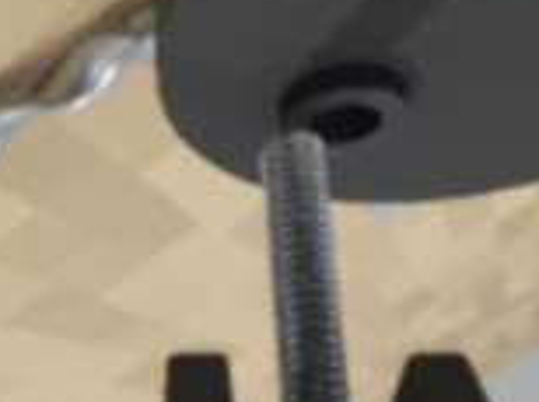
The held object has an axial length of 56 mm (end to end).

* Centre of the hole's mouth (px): (344, 125)
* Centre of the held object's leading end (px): (291, 149)
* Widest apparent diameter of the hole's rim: 79 px
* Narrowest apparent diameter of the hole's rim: 39 px
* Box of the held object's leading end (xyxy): [261, 128, 322, 169]
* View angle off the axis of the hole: 60 deg
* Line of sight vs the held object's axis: 49 deg
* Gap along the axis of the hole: 1.9 mm
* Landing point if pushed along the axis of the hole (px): (290, 136)
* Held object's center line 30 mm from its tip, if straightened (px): (306, 377)

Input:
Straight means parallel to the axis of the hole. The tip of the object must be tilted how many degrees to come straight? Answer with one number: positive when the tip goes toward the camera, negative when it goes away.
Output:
+11°

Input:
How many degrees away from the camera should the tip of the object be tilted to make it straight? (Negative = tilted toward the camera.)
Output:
-11°

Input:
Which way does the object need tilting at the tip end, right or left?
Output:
Right

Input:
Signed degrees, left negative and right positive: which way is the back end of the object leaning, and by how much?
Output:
+2°

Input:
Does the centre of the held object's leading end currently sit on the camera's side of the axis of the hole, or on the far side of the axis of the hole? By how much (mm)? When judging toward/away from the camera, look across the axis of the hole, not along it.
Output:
Far side, 1.0 mm
